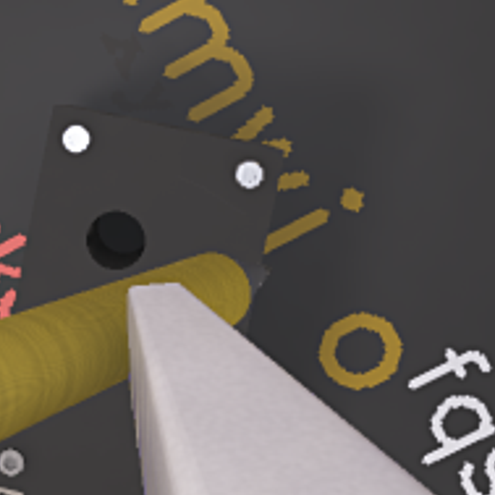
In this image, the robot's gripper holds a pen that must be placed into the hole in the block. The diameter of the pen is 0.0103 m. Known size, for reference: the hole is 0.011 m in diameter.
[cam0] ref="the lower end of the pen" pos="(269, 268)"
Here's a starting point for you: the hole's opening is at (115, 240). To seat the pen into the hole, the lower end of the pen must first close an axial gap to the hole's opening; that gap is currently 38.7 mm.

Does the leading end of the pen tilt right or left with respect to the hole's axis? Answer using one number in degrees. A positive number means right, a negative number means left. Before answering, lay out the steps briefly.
Leading end at (269, 268)
50 mm back along its center line: (129, 325)
If it were straight, that would be at (298, 329)
The difference has a component of 168.3 px left
At about 9.08 px/mm, that's 168.3 / 9.08 = 18.5 mm
Its rear end leans asin(18.5 / 50) = 22° that way, so its leading end points right
So: 22

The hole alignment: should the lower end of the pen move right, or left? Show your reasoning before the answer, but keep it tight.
Leading end at (269, 268), hole at (115, 240)
Gap along the axis ≈ 38.7 mm
Pushed straight in, it lands at (255, 241)
Its miss has a component of 139.9 px right
Scale that way ≈ 5.46 px/mm
Offset = 139.9 / 5.46 = 25.6 mm
So: left

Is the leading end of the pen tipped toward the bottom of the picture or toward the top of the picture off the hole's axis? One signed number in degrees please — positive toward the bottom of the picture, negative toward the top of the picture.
-1
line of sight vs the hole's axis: 7°
